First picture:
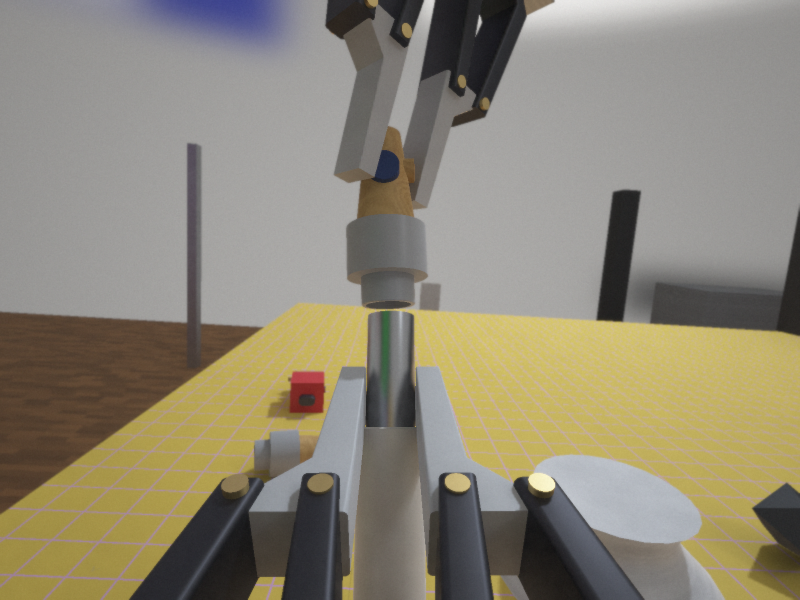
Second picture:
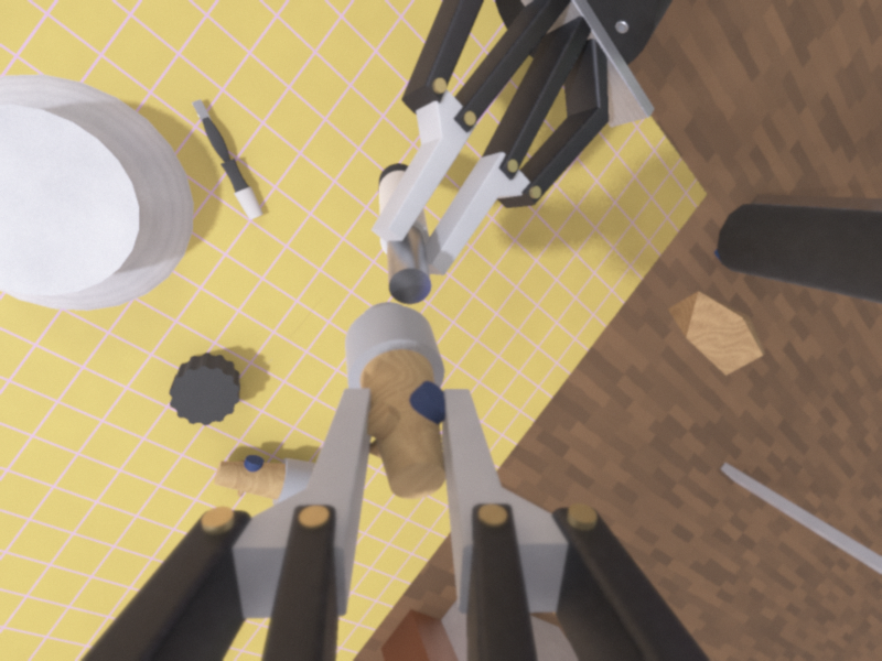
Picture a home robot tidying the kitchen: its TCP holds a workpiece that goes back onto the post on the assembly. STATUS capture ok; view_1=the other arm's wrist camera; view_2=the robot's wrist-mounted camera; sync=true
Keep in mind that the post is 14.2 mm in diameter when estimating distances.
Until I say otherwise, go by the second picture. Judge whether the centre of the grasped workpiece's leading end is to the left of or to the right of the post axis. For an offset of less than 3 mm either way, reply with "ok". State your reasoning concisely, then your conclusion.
Leading end at (386, 325), post at (410, 286)
Gap along the axis ≈ 7.2 mm
Pushed straight on, it lands at (385, 312)
Its miss has a component of 25.9 px to the left
Scale that way ≈ 2.98 px/mm
Offset = 25.9 / 2.98 = 8.7 mm
=> Left
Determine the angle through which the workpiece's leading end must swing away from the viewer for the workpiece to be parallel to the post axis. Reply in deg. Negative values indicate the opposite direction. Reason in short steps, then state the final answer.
If it were straight, the workpiece would be seen about 37° from end-on
It's seen about 35° from end-on
Its back end leans 37 - 35 = 2° toward the viewer, so its leading end points away from the viewer
=> -2
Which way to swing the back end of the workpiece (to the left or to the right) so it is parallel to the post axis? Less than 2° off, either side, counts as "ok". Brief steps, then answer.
Leading end at (386, 325)
50 mm back along its center line: (409, 438)
If it were straight, that would be at (390, 446)
The difference has a component of 19.4 px to the right
At about 4.04 px/mm, that's 19.4 / 4.04 = 4.8 mm
Its back end leans asin(4.8 / 50) = 6° that way, so its leading end points to the left
=> Left
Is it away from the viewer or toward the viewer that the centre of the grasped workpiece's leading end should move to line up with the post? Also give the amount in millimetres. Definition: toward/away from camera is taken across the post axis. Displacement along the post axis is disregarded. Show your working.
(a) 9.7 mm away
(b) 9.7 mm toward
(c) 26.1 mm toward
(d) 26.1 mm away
The second picture: leading end at (386, 325), post at (410, 286)
The first picture: leading end at (388, 305), post at (391, 316)
Let g be the gap along the axis, d the offset away from the second picture's camera, and s the offset to the right in the second picture
s ≈ -8.7 mm
In the second picture it looks 11.7 mm out along the axis: 0.54 g + 0.84 d + 0.04 s = 11.7
In the first picture it looks 3.8 mm out along the axis: 0.97 g - 0.17 d + 0.17 s = 3.8
Solving: g = 7.2 mm, d = 9.7 mm
=> b
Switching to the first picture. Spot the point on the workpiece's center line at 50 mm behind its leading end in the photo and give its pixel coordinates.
(383, 168)
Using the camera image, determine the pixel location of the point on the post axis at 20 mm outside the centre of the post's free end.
(391, 255)
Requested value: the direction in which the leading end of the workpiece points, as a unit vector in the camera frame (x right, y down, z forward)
[0.04, 0.98, -0.19]
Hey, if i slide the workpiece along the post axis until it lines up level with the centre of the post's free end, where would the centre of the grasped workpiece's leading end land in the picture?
(388, 325)
